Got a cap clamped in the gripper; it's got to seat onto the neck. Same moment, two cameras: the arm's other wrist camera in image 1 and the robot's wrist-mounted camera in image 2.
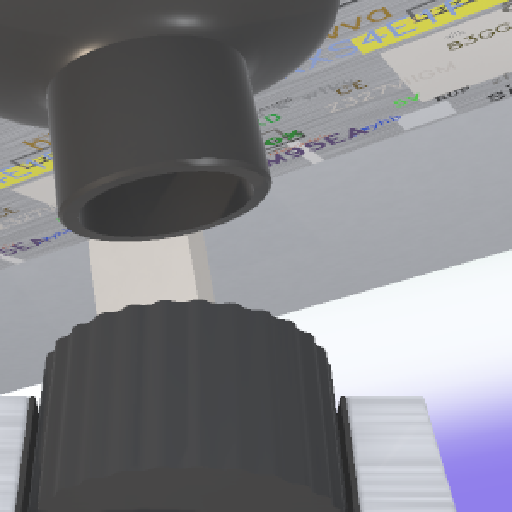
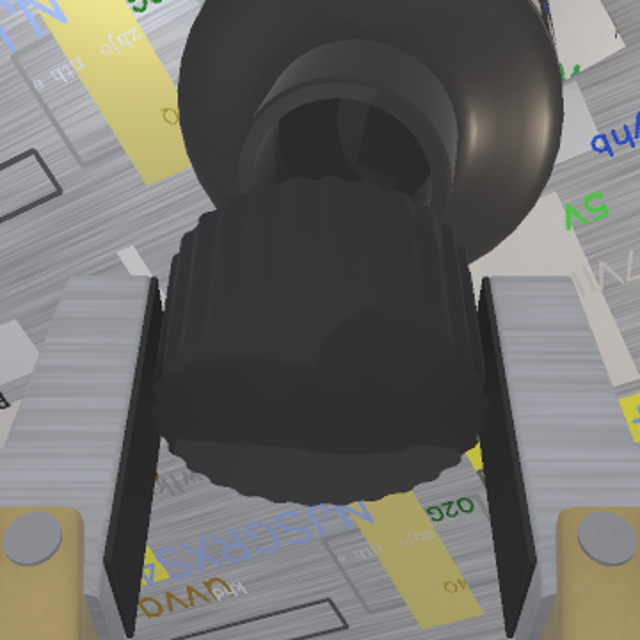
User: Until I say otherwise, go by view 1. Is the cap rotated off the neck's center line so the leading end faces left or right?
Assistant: Right

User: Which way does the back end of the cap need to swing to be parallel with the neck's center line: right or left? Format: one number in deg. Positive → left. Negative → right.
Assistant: -8.3

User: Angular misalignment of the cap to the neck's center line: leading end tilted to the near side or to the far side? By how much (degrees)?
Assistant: 17.5° to the far side

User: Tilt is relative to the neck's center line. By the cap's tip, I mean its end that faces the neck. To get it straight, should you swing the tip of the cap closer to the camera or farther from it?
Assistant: closer

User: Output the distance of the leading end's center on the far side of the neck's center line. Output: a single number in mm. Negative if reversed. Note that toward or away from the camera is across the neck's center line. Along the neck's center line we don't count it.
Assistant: -3.4

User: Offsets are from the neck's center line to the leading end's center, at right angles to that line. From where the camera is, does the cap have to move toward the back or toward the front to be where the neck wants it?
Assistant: back
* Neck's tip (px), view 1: (166, 206)
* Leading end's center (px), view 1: (187, 376)
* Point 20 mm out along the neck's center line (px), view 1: (191, 360)
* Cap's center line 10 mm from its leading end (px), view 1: (187, 462)
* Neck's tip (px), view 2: (341, 184)
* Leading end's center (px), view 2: (320, 290)
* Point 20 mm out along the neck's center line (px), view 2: (316, 254)
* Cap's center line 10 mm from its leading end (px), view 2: (320, 359)
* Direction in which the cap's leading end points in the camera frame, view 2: [0.00, -0.70, 0.71]
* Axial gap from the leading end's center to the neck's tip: 22.4 mm
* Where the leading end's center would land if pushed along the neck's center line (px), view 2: (347, 208)
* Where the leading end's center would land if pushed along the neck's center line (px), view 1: (160, 198)

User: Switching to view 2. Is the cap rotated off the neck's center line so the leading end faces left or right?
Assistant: Left

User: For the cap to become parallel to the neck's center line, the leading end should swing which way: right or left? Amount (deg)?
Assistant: 13.3° right
